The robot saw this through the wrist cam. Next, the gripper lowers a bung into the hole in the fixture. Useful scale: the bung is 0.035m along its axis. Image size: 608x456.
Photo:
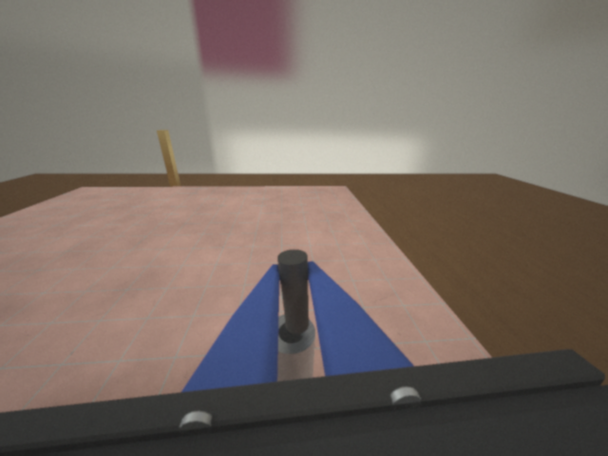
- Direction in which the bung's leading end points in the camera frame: [0.04, 0.92, 0.39]
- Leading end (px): (297, 324)
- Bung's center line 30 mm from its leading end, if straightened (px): (297, 269)
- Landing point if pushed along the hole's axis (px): (297, 331)
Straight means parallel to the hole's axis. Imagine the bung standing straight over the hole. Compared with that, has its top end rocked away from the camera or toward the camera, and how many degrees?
Away from the camera, 4 degrees.
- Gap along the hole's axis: 4.7 mm
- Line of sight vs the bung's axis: 44°
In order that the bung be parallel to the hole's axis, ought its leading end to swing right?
No
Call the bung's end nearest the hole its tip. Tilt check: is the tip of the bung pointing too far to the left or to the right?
right
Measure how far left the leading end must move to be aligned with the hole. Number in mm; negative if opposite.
2.6
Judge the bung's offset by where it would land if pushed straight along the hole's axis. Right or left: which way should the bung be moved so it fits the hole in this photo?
left
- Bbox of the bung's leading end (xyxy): [285, 315, 309, 334]
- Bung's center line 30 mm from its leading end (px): (293, 266)
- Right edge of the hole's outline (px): (304, 331)
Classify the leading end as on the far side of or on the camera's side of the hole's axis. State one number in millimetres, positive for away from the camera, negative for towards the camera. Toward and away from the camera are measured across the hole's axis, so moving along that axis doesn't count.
-0.2
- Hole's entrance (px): (291, 331)
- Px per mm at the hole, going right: 2.2
